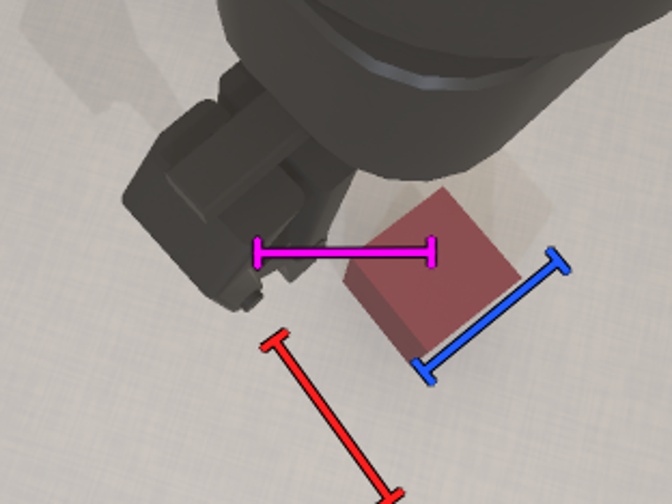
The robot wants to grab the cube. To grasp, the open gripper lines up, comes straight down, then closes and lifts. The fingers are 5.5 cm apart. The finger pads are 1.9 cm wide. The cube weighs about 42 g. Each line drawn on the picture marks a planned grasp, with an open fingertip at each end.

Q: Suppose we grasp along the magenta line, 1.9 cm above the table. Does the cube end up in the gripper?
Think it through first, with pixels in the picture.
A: Open fingertips: [257, 253] and [431, 252]
Way in: a finger hits the cube at [440, 208].
Answer: No.
